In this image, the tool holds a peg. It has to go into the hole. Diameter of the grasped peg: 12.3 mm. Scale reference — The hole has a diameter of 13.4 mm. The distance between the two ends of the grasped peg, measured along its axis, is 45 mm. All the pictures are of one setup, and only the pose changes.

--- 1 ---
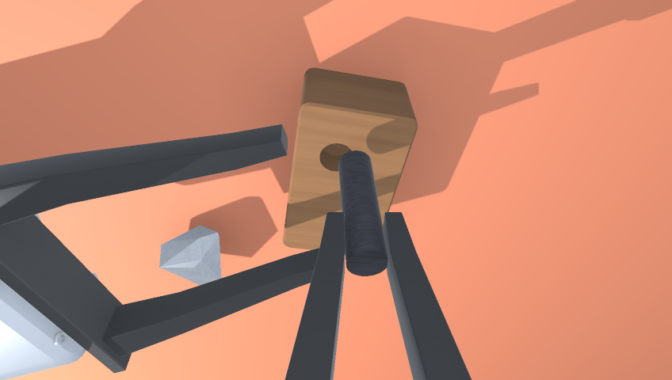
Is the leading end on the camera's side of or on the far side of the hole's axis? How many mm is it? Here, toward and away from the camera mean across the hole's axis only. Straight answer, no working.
camera's side, 3.0 mm

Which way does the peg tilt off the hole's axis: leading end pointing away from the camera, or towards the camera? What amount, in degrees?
towards, 5°

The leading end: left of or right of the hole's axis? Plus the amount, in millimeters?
right, 6.8 mm
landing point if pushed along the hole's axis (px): (353, 150)

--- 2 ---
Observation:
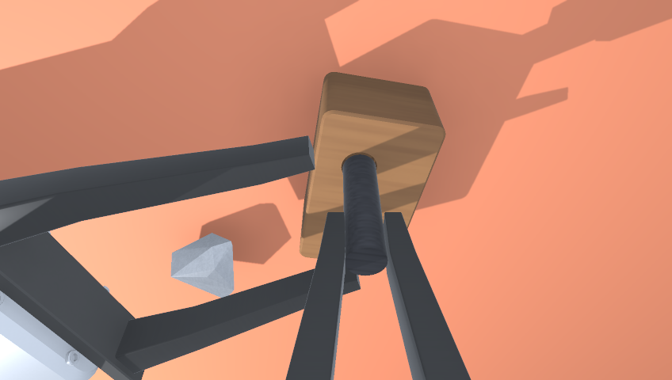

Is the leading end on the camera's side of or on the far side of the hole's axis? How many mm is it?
0.0 mm

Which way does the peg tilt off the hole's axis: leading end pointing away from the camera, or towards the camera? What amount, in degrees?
0°

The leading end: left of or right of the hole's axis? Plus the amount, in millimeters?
0.0 mm
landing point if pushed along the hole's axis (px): (359, 167)

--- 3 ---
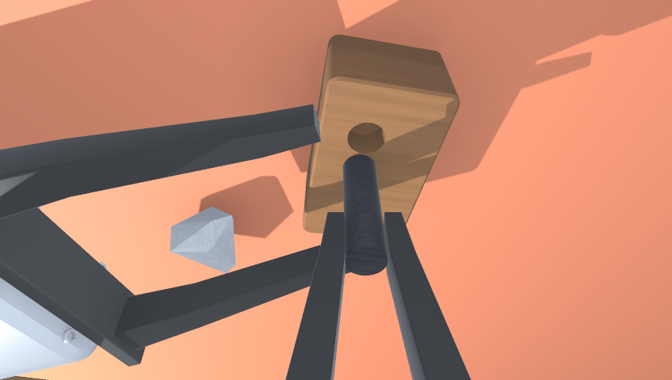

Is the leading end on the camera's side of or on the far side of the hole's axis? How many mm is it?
far side, 12.9 mm

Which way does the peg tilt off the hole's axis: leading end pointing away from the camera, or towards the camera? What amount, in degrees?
away, 4°

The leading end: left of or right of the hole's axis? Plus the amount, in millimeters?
left, 3.3 mm
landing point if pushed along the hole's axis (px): (359, 166)

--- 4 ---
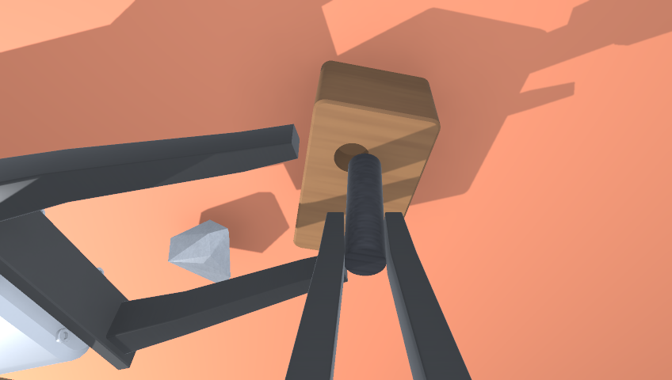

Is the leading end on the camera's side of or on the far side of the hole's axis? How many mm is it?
far side, 3.3 mm

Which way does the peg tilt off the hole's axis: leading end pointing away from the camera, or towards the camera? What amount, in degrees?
0°

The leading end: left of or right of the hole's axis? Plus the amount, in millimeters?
right, 4.7 mm
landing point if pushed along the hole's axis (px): (364, 165)

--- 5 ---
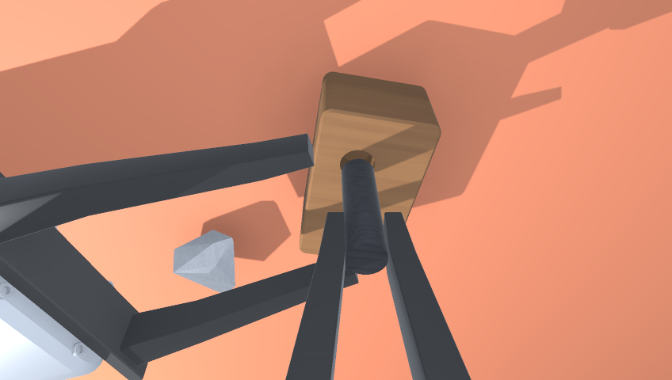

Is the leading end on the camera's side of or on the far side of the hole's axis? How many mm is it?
far side, 0.5 mm

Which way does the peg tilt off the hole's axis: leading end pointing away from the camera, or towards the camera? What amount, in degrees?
away, 4°

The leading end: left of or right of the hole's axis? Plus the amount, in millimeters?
left, 0.1 mm
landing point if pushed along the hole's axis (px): (357, 165)

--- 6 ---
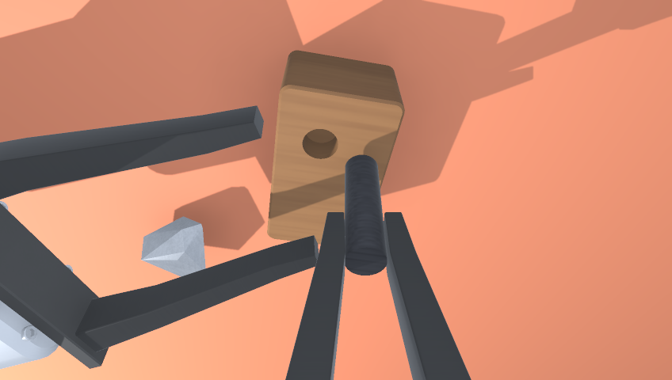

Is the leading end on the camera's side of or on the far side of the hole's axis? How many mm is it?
far side, 7.1 mm

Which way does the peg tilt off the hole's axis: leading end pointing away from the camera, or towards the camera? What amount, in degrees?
0°

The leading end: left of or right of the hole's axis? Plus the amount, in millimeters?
right, 15.2 mm
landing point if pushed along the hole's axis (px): (360, 159)

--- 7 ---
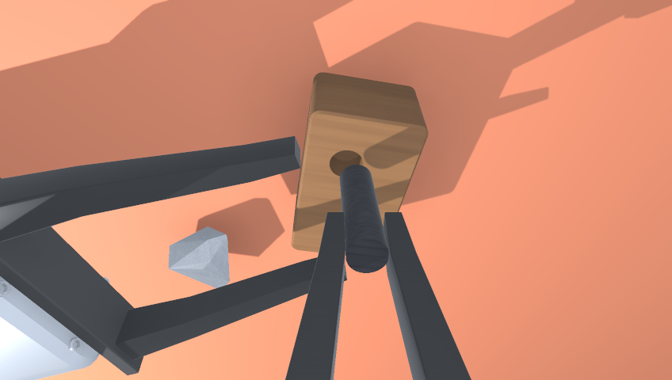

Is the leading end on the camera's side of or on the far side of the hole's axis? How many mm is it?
far side, 1.5 mm

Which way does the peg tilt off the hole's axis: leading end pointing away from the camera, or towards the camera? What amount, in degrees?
away, 10°

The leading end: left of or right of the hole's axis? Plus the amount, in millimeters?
right, 3.3 mm
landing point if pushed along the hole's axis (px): (355, 166)

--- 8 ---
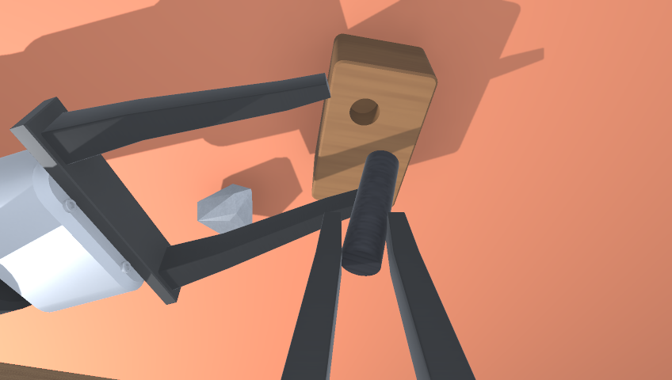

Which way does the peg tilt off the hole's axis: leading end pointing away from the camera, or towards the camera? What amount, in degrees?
towards, 3°

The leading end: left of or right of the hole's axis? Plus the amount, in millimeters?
right, 4.3 mm
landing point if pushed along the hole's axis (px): (374, 112)
